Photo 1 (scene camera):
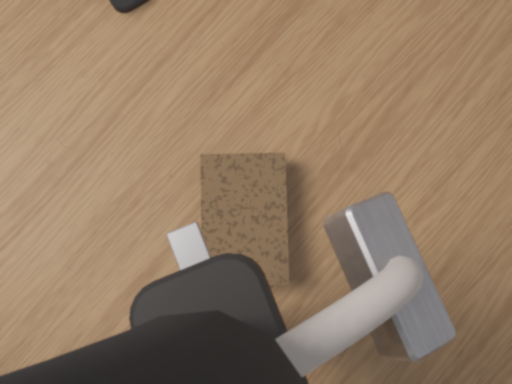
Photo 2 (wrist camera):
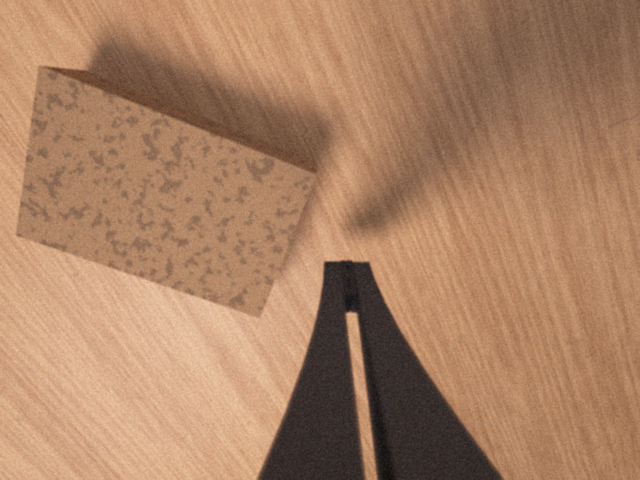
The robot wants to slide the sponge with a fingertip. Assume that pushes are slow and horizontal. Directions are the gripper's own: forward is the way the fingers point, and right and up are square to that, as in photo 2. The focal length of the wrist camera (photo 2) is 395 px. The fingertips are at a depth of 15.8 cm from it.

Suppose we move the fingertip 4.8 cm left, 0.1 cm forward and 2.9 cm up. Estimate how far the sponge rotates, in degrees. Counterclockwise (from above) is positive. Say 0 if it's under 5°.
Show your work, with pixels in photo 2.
The push goes from (346, 267) to (219, 194).
In photo 2, it goes mostly left.
The center of mass is at (174, 197). Projected to the push's height, it's at (169, 200).
The push's line passes above the center of mass.
Pushing left, above the center of mass, turns it counterclockwise.
Answer: 11

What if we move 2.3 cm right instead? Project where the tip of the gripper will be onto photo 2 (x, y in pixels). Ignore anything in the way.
(404, 269)

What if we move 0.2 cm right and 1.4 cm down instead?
(348, 298)

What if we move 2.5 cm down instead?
(344, 320)
